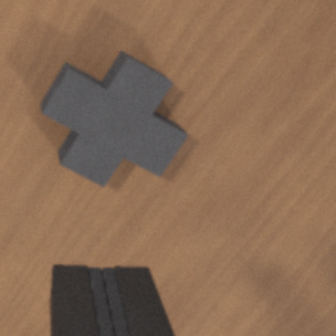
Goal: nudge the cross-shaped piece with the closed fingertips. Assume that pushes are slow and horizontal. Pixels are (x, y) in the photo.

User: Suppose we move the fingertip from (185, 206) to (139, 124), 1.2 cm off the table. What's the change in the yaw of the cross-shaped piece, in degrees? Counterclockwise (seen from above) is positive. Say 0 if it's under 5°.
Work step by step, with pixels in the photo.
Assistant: In the photo, it goes mostly up.
The center of mass is at (112, 119).
The push's line passes right of the center of mass.
Pushing up, right of the center of mass, turns it counterclockwise.
Answer: 25
